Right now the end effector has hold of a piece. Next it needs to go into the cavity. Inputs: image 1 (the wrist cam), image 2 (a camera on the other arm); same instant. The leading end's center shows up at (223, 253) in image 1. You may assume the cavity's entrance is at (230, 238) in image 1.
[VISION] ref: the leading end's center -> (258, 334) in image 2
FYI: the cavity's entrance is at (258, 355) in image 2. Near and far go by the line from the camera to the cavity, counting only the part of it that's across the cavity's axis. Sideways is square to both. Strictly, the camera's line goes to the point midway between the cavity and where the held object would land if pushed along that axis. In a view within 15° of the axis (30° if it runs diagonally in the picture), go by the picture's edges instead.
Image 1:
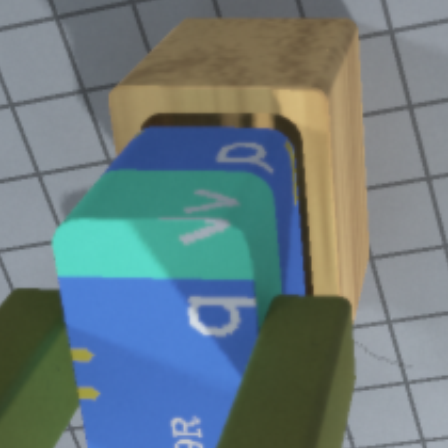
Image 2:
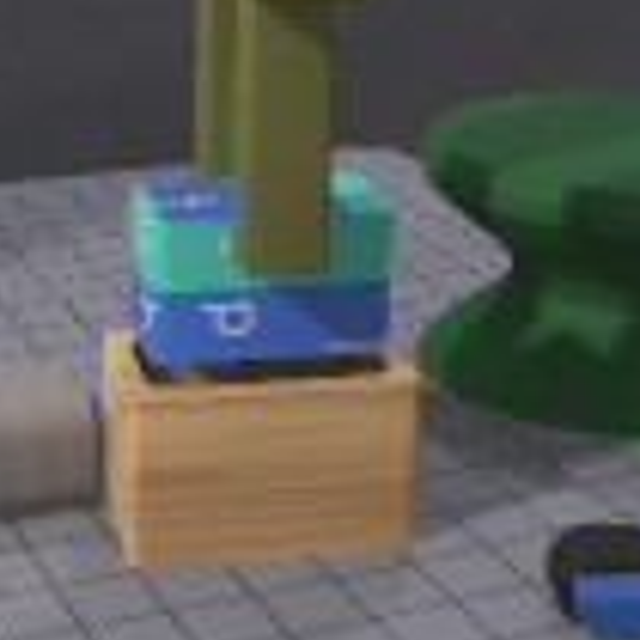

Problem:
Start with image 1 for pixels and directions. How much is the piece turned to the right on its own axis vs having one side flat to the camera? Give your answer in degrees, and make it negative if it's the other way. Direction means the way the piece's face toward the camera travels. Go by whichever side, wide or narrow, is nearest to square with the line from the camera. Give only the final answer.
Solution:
-28

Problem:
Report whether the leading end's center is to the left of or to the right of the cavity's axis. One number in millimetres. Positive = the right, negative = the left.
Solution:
0.0

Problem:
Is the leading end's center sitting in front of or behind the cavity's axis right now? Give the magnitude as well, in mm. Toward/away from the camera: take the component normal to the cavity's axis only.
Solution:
0.0 mm

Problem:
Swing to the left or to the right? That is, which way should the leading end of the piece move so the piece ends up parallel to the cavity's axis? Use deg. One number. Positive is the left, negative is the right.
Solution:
0
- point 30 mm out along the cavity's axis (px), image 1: (166, 367)
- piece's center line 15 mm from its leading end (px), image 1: (193, 313)
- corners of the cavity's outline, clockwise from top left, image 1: (135, 112), (300, 113), (318, 355), (167, 350)
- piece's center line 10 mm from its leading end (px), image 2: (259, 282)
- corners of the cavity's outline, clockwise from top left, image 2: (126, 336), (357, 323), (395, 373), (148, 389)
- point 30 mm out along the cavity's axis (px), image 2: (260, 196)
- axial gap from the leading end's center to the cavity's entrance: 4.0 mm
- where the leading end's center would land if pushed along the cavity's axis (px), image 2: (257, 354)
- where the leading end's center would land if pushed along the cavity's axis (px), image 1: (230, 238)
